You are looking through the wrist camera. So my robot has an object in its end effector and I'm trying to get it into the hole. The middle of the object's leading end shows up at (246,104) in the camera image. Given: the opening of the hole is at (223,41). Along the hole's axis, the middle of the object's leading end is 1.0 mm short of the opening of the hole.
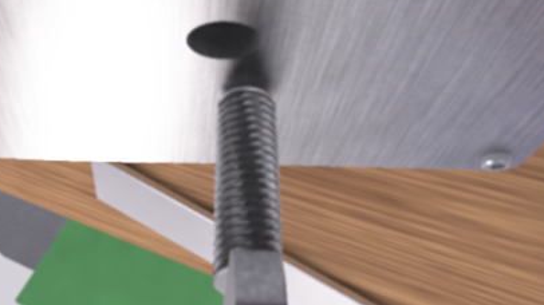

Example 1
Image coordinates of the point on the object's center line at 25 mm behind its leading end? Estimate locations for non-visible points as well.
(248,279)
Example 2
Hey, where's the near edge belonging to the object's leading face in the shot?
(246,85)
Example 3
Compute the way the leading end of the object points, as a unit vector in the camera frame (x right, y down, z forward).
[0.00, -0.70, 0.72]
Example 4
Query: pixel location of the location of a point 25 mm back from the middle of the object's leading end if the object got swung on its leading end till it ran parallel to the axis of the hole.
(248,299)
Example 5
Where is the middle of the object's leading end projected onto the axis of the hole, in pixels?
(223,48)
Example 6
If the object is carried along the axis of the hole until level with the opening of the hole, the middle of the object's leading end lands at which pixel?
(246,97)
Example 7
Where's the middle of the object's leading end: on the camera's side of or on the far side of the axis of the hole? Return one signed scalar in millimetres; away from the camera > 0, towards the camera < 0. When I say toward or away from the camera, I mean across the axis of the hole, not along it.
15
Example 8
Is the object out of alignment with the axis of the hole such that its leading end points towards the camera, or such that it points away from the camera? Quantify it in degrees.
Away, 14 deg
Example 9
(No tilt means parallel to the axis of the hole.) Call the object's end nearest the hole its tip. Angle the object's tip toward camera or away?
toward
